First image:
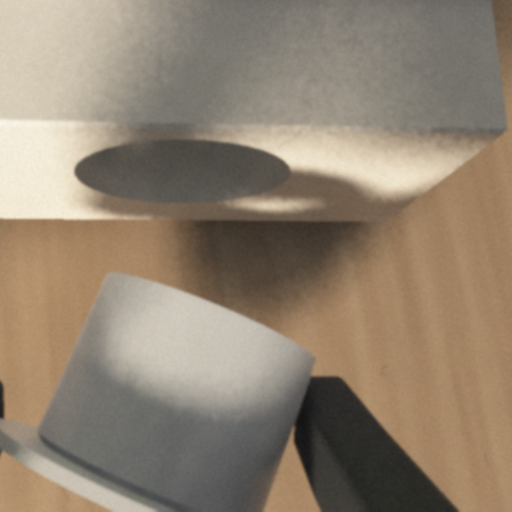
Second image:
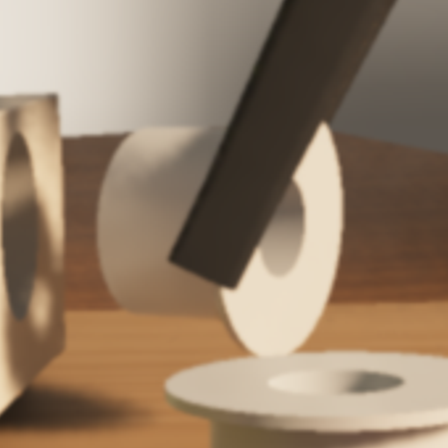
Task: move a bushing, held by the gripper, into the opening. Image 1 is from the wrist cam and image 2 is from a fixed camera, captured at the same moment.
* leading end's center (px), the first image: (209, 318)
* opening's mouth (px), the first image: (182, 175)
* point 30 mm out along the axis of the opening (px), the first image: (182, 349)
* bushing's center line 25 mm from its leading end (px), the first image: (150, 466)
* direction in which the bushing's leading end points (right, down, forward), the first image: [0.38, -0.88, 0.28]
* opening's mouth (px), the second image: (19, 226)
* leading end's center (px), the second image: (147, 222)
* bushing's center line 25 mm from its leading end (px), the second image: (260, 225)
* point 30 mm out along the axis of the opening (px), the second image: (169, 223)
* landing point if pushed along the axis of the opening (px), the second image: (24, 224)
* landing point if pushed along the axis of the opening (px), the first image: (207, 176)
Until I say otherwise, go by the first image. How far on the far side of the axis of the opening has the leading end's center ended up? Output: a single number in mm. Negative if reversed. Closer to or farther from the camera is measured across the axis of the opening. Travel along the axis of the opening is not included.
0
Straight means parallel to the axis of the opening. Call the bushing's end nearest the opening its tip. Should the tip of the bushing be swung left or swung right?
It should be swung left.
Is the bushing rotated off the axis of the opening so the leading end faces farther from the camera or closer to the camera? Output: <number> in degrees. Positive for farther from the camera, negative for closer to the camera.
1
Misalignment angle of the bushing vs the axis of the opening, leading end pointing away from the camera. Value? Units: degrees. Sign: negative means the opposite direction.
1
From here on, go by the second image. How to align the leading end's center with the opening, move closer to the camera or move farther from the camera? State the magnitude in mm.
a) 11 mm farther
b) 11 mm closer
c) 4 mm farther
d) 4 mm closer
d
